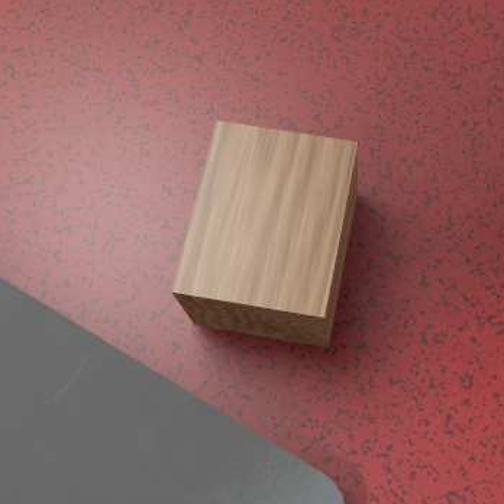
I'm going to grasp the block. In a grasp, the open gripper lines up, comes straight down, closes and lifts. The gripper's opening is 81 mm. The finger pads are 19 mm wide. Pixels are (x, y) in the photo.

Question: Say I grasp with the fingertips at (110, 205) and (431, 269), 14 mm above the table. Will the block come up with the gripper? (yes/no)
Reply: yes
